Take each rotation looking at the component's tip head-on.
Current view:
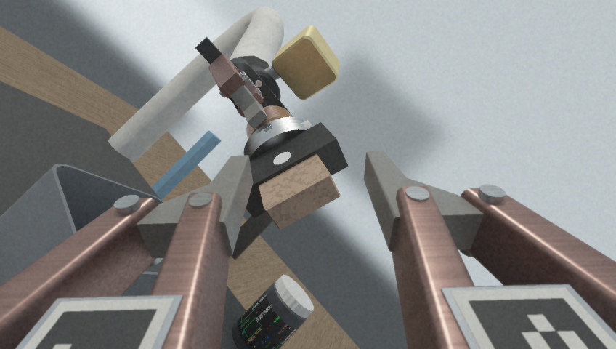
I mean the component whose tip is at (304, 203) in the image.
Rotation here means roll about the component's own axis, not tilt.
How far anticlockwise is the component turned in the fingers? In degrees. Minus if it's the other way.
-13

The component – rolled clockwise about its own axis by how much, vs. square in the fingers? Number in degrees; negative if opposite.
+13
